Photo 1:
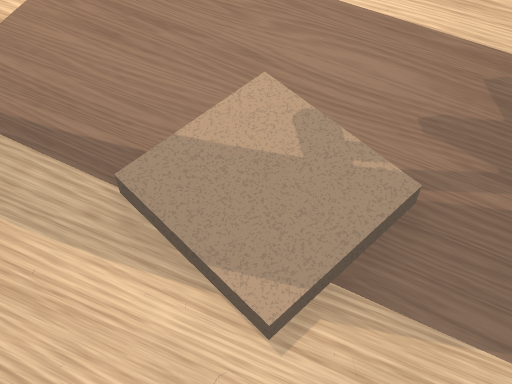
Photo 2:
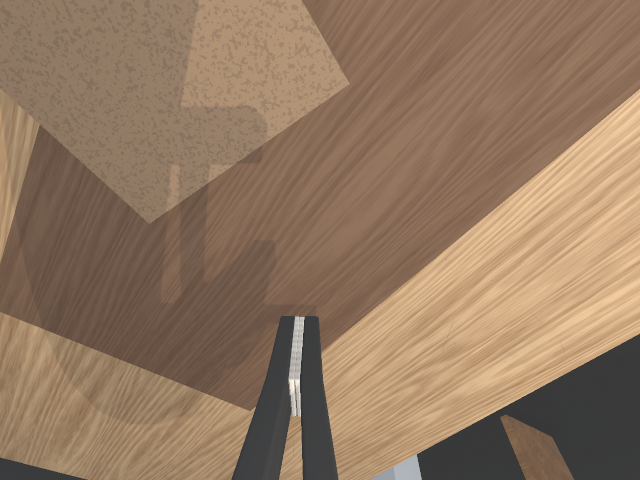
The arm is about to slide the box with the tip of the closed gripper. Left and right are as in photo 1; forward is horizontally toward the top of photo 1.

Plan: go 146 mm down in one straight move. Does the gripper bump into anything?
No.
